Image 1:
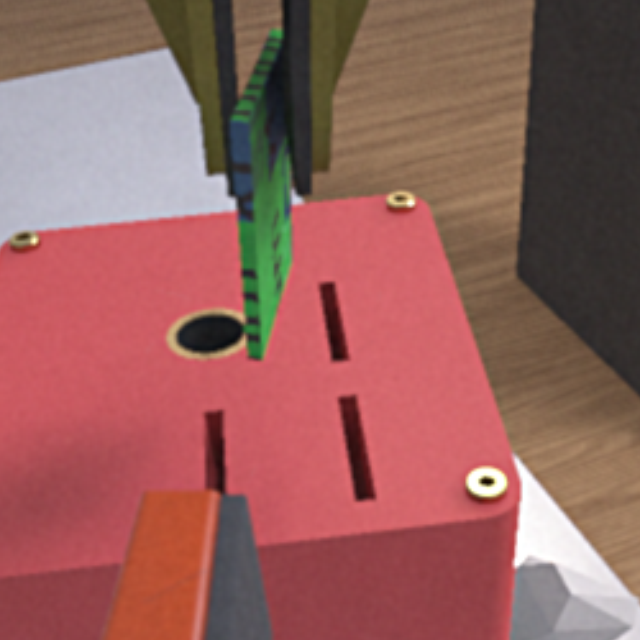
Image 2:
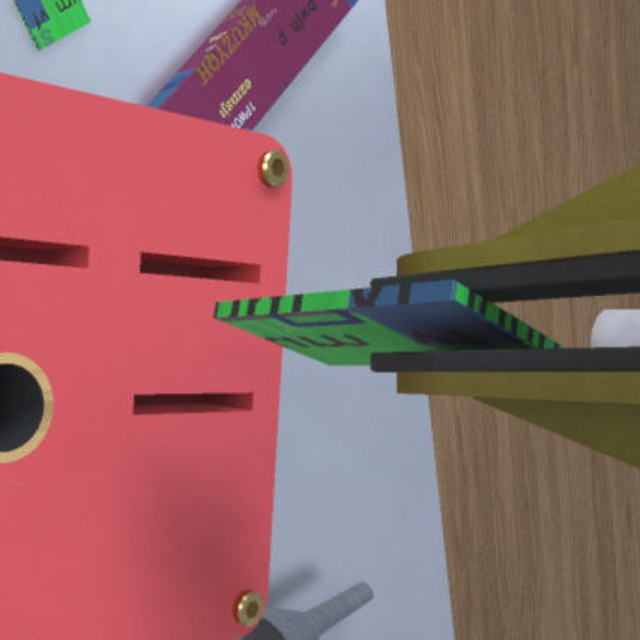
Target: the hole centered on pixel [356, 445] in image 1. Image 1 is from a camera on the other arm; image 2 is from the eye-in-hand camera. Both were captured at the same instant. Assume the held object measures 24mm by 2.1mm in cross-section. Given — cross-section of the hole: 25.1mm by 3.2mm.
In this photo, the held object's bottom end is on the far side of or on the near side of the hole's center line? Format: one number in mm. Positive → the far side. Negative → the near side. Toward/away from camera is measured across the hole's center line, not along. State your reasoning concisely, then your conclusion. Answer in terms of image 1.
Image 1: leading end at (271, 307), hole at (356, 445)
Image 2: leading end at (275, 335), hole at (203, 268)
Let g be the gap along the axis, d the offset away from image 1's camera, and s the offset to the right in image 1
s ≈ -10.1 mm
In image 1 it looks 19.8 mm out along the axis: 0.77 g + 0.64 d + 0.03 s = 19.8
In image 2 it looks 9.3 mm out along the axis: 0.66 g - 0.75 d + 0.1 s = 9.3
Solving: g = 21.7 mm, d = 5.3 mm
=> 5.3

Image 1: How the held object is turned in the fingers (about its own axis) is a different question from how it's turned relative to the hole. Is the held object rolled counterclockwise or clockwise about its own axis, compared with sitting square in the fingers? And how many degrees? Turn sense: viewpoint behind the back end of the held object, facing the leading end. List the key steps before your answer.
Across its leading end, its midline runs from (264, 306) to (278, 308)
Square in the fingers, that would run from (263, 308) to (279, 307)
So it's rolled about 14° clockwise
=> Clockwise, 14 degrees

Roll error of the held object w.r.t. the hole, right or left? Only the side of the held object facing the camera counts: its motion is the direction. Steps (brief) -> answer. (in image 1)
Across its leading end, its midline runs from (264, 306) to (278, 308)
Matched to the hole, that would run from (263, 308) to (279, 307)
So it's rolled about 14° left
=> Left

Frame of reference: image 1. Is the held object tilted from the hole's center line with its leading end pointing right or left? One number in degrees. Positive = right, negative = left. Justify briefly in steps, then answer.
Leading end at (271, 307)
30 mm back along its center line: (261, 89)
If it were straight, that would be at (240, 84)
The difference has a component of 20.4 px right
At about 8.58 px/mm, that's 20.4 / 8.58 = 2.4 mm
Its back end leans asin(2.4 / 30) = 5° that way, so its leading end points left
=> -5

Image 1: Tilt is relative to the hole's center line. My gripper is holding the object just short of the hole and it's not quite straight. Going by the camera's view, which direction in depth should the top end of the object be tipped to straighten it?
Away from the camera

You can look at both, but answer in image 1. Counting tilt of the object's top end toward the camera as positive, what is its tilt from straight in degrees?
3°
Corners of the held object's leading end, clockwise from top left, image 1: (279, 258), (293, 260), (262, 362), (247, 360)
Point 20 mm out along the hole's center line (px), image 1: (347, 333)
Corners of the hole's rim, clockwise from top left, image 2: (140, 251), (260, 264), (259, 283), (139, 273)
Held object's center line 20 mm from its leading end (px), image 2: (409, 329)
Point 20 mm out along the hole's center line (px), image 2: (298, 264)
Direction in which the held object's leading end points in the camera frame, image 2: [-0.62, 0.00, 0.79]
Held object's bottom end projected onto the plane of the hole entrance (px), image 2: (173, 330)
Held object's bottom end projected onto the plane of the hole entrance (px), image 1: (288, 429)

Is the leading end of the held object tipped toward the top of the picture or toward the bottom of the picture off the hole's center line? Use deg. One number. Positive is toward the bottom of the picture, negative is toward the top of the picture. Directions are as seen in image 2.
4
